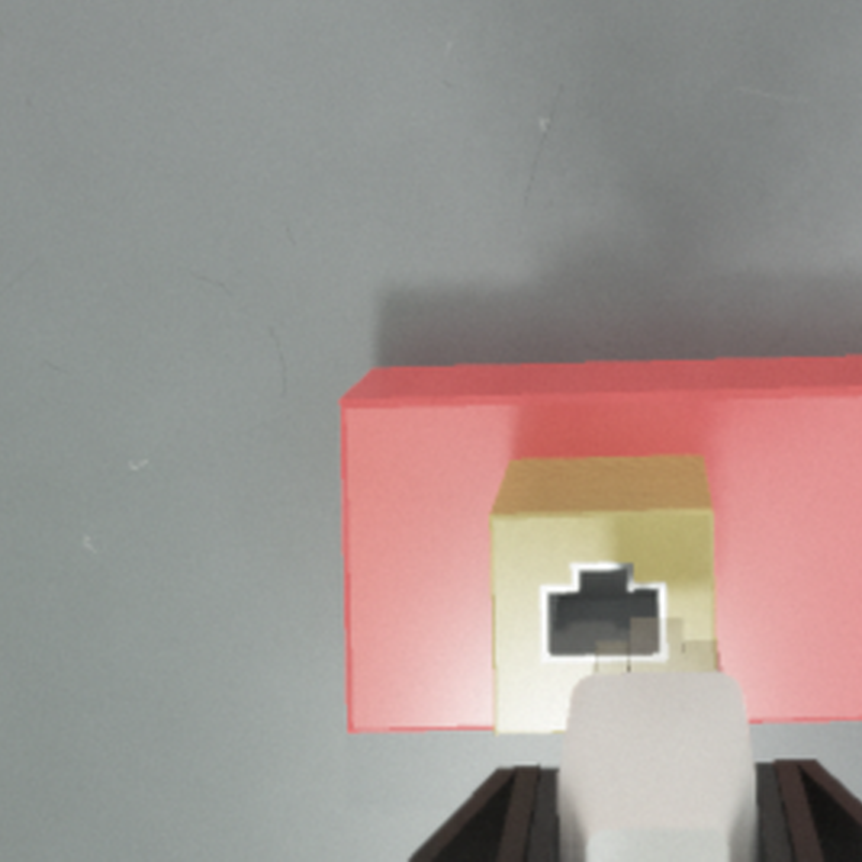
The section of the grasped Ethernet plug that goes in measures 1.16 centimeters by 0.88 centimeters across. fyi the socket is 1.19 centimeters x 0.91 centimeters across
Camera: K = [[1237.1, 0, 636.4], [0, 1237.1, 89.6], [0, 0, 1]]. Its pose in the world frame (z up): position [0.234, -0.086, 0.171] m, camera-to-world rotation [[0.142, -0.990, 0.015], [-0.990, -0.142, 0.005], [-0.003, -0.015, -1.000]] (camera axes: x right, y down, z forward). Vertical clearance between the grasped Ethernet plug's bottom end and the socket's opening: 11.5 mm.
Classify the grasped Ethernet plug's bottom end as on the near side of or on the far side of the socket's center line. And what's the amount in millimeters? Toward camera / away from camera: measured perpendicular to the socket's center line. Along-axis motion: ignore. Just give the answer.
0 mm

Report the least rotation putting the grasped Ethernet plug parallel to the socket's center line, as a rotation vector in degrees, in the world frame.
[1, 0, 0]

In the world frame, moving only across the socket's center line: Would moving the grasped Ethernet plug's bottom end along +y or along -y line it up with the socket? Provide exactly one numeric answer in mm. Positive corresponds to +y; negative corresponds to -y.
5

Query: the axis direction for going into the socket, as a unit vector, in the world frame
[0.00, 0.00, -1.00]

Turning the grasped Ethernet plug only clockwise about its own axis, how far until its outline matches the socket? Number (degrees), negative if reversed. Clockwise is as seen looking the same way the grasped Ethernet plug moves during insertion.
0

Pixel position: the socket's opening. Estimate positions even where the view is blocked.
[603, 623]

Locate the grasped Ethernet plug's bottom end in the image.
[658, 674]

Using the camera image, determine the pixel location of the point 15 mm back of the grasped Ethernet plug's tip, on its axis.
[658, 757]

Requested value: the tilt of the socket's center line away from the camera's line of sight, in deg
22°

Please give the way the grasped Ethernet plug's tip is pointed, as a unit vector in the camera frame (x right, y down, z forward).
[0.02, 0.01, 1.00]

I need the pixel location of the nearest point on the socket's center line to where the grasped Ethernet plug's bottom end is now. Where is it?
[600, 673]

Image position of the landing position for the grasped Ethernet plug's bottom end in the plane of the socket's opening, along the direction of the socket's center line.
[656, 624]
